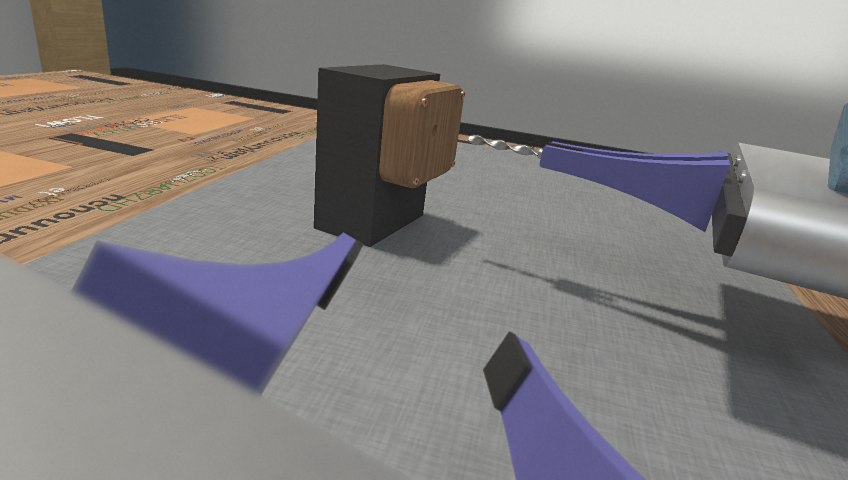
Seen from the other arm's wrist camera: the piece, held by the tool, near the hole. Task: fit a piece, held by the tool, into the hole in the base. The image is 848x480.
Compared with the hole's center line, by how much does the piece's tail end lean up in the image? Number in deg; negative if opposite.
+0.1
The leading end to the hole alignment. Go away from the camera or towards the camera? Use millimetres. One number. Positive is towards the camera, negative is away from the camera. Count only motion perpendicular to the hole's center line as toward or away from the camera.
-0.1
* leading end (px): [469, 138]
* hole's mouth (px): [435, 131]
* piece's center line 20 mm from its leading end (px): [505, 146]
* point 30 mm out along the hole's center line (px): [486, 142]
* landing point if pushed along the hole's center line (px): [435, 131]
